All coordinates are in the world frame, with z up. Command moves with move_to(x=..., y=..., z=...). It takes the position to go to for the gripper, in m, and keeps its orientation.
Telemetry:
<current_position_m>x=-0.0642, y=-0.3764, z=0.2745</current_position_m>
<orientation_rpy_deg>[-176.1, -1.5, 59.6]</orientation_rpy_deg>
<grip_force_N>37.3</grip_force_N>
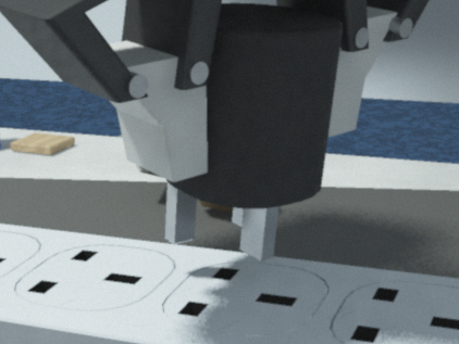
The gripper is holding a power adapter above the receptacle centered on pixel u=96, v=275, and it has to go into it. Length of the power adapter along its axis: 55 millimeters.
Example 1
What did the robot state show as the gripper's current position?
x=-0.0642, y=-0.3764, z=0.2745
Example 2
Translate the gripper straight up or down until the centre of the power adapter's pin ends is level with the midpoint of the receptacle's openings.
move_to(x=-0.0642, y=-0.3764, z=0.2671)
